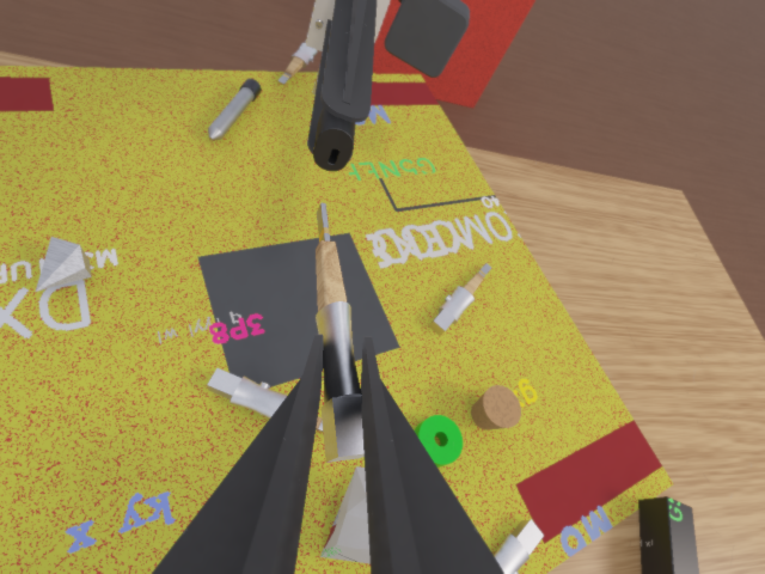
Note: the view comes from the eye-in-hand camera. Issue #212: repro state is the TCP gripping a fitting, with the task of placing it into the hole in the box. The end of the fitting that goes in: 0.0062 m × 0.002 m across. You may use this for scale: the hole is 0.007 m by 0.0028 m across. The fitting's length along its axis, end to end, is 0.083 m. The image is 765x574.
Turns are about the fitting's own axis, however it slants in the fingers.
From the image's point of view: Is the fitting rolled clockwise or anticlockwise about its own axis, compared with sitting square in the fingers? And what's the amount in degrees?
Clockwise, 18°
